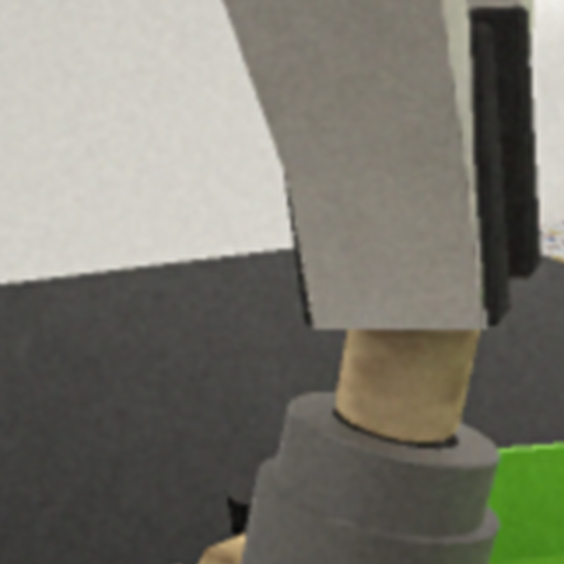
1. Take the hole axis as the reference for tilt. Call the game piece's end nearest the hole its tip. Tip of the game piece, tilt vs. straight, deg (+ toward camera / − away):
-9°
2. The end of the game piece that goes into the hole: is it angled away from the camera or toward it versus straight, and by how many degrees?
Away from the camera, 9°
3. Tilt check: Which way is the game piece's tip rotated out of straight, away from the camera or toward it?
The tip is rotated 9° away from the camera.
